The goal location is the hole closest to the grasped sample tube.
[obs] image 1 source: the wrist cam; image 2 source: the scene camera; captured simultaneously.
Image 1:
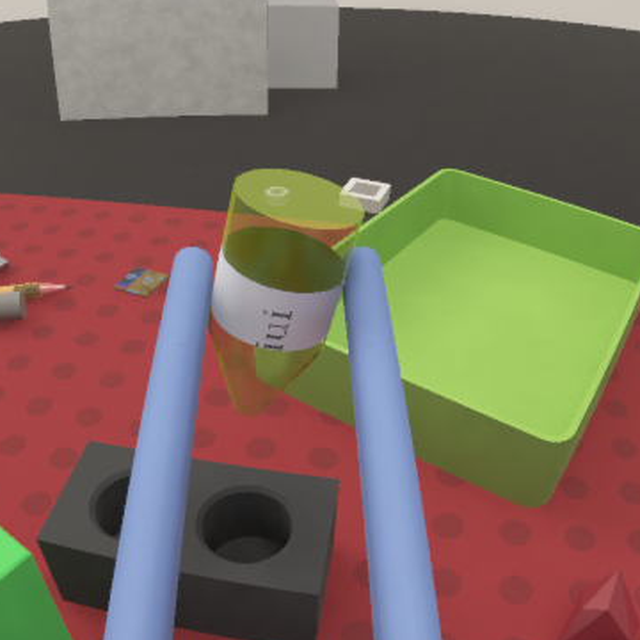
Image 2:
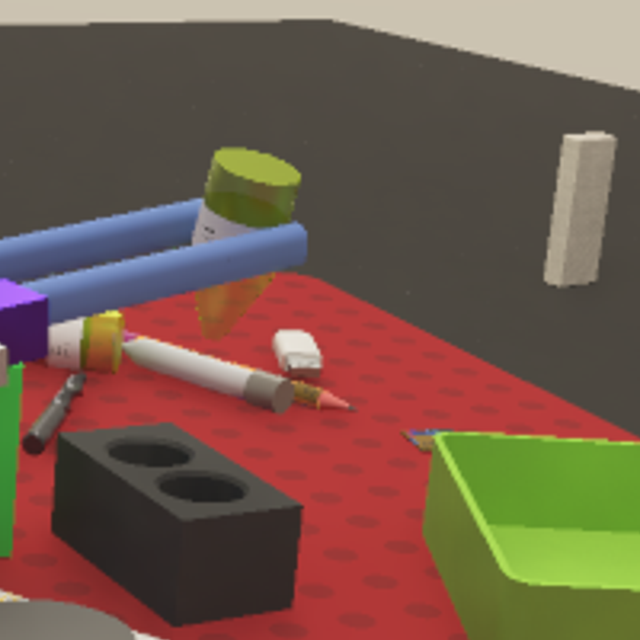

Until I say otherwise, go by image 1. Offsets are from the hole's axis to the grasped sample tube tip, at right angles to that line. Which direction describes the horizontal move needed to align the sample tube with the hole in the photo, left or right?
Left
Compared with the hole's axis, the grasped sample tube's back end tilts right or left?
Right
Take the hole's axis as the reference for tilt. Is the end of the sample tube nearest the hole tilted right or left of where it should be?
left
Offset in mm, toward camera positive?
3.3 mm
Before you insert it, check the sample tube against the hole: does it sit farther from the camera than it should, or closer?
Closer
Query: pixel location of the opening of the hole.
[246, 523]
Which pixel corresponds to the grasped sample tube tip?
[247, 407]
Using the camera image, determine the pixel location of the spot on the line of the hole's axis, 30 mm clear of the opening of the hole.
[241, 445]
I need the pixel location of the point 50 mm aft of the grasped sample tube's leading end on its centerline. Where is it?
[298, 200]
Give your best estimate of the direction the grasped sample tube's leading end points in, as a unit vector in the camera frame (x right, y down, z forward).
[-0.21, 0.83, 0.51]
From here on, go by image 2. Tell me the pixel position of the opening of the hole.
[202, 486]
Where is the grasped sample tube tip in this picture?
[212, 335]
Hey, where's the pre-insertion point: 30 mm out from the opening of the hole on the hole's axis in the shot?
[211, 385]
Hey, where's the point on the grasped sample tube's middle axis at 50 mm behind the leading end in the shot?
[257, 169]
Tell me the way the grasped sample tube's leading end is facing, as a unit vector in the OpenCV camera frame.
[-0.26, 0.87, 0.43]
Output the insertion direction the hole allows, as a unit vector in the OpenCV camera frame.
[-0.10, 0.95, 0.31]
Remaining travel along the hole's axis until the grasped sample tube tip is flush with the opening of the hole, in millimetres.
45.4 mm
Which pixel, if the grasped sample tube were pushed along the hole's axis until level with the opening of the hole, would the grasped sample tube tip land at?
[198, 490]
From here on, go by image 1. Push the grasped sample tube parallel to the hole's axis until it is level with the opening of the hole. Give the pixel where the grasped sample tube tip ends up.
[253, 532]
